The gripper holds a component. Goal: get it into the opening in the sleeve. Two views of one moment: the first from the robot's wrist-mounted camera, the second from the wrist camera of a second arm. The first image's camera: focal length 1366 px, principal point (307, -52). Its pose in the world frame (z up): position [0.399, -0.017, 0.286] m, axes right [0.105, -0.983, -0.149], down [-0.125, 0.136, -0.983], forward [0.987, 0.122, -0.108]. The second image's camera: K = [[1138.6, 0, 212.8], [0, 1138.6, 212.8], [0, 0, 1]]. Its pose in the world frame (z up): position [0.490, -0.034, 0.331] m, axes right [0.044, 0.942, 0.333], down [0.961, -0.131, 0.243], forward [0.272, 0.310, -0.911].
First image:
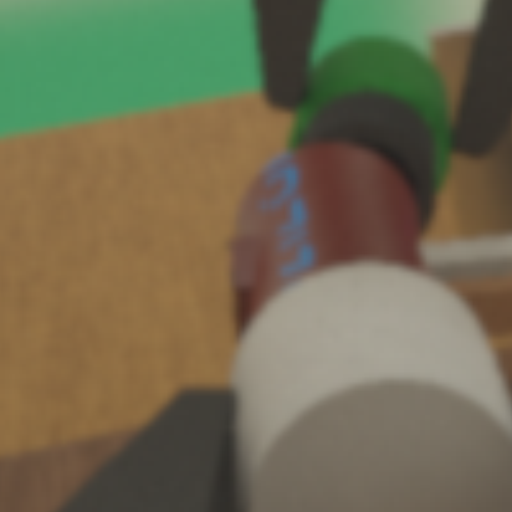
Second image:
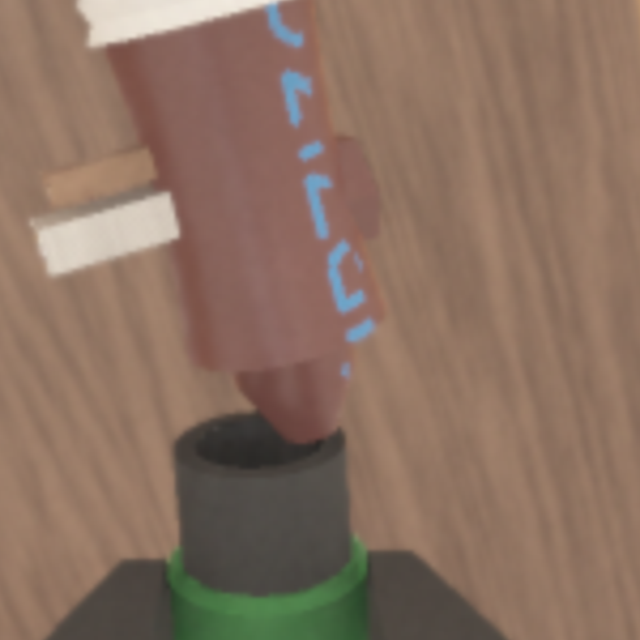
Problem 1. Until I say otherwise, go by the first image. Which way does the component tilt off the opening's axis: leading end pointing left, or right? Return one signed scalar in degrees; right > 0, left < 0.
-10
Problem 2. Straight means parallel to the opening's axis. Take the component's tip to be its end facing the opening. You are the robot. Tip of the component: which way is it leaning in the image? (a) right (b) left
b
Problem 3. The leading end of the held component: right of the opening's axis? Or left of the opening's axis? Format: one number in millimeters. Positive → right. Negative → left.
-5
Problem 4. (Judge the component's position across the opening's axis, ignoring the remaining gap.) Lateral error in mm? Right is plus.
-5 mm
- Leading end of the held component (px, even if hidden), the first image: (317, 190)
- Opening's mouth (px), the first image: (363, 193)
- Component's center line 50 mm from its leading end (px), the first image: (383, 478)
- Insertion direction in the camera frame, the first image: [0.09, -0.21, 0.97]
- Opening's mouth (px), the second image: (258, 441)
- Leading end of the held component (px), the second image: (311, 430)
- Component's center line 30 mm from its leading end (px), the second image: (229, 108)
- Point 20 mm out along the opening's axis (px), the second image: (243, 224)
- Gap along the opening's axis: 1 mm
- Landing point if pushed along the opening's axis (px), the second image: (311, 435)
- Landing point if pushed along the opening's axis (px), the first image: (317, 188)
